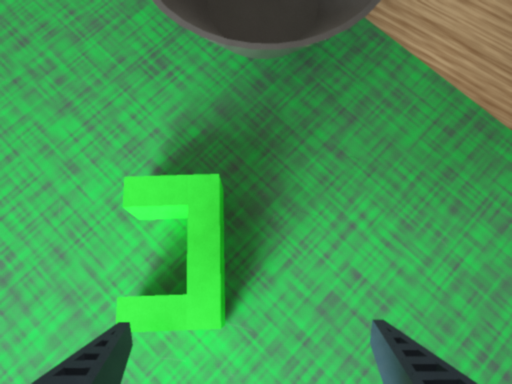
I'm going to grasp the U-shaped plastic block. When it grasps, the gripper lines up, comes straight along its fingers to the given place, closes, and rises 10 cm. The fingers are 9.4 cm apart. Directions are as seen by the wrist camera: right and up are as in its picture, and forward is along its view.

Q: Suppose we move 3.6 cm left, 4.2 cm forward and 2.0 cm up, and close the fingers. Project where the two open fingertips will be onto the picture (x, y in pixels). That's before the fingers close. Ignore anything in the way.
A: (85, 262) and (274, 261)

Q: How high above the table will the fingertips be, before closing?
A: 2.0 cm

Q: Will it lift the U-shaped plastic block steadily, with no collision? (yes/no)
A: yes

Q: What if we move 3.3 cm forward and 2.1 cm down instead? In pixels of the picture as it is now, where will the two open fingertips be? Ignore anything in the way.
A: (153, 353) and (351, 351)

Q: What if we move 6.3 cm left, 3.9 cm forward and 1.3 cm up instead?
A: (27, 278) and (220, 276)

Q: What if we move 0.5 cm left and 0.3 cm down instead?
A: (119, 342) and (358, 339)

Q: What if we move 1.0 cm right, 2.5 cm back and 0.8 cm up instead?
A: (138, 335) and (424, 333)

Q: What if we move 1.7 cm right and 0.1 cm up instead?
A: (175, 330) and (414, 328)
